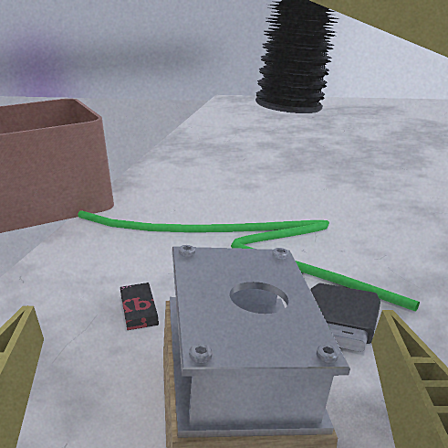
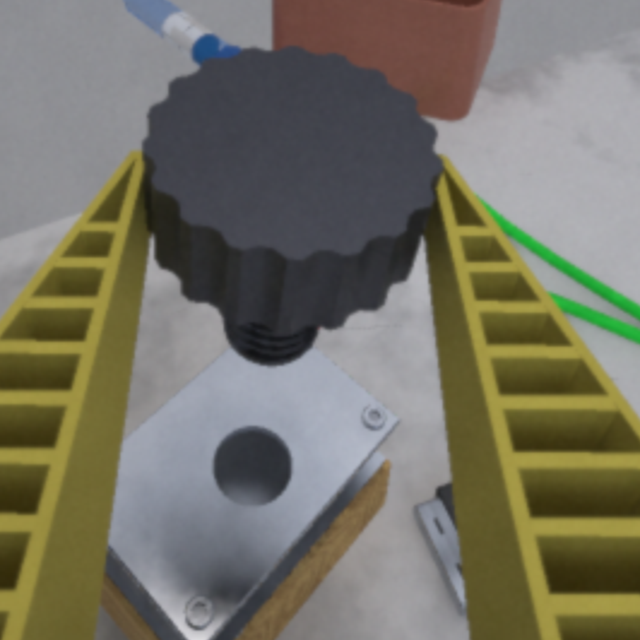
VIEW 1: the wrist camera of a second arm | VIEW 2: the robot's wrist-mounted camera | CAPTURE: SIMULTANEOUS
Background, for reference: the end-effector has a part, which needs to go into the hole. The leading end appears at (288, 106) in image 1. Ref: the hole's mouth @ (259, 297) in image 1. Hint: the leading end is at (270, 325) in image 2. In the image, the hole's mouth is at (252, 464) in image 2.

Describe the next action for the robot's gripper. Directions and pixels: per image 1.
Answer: It's lined up and straight, so push it straight in.
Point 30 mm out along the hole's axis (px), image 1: (271, 217)
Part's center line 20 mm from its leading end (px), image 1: (300, 29)
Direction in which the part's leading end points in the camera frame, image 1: [-0.09, 0.87, 0.49]
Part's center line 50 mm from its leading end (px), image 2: (292, 153)
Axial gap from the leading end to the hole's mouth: 64.9 mm
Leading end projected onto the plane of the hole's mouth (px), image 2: (252, 465)
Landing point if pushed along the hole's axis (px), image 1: (258, 297)
